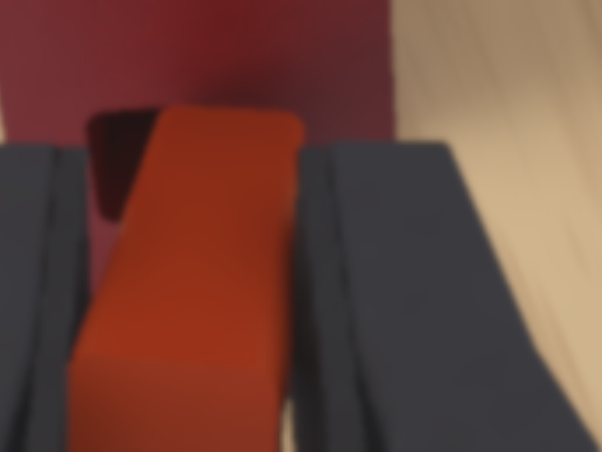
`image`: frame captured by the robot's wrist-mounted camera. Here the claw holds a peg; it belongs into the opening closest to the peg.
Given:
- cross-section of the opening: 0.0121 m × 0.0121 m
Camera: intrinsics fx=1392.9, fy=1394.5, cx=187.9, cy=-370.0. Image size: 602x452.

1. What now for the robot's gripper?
Tilt the peg's tail end 7° to the right and 20° away from the viewer, pivoting on its tip. Twist it 5° anticlockwise, as seen from its tail end. Shift the peg 5.4 mm to the left and 2.1 mm away from the viewer. Then slide it straight in.
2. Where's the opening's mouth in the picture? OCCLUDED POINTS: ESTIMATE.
[163, 164]
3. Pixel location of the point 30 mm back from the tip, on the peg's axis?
[182, 401]
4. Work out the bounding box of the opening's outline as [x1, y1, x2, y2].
[82, 100, 241, 226]
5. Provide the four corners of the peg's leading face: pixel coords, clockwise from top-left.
[158, 103], [304, 112], [300, 256], [155, 245]
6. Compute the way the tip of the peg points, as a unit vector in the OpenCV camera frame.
[0.12, -0.04, 0.99]
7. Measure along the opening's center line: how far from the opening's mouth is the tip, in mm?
4.1 mm
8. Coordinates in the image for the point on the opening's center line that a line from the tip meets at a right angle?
[162, 201]
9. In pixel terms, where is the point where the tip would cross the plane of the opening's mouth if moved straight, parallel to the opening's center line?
[227, 143]
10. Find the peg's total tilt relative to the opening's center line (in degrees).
21°
